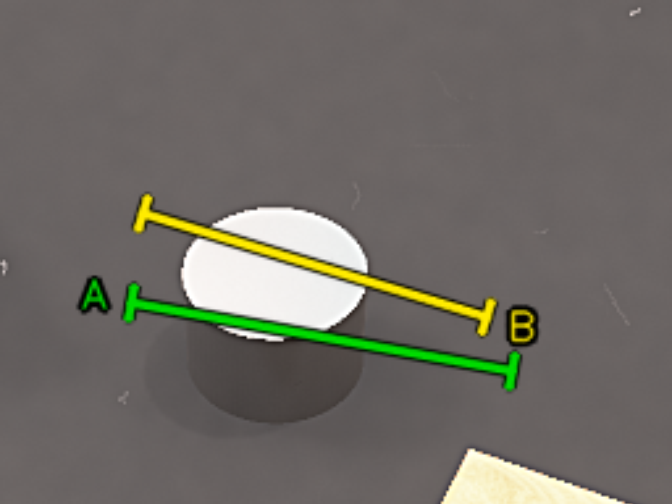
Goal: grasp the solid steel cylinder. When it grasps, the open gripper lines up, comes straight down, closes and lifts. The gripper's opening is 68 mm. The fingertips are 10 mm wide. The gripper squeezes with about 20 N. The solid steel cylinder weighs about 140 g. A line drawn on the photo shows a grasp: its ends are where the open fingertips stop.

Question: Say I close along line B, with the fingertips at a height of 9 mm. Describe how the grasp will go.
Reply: It slips out as the fingers close.
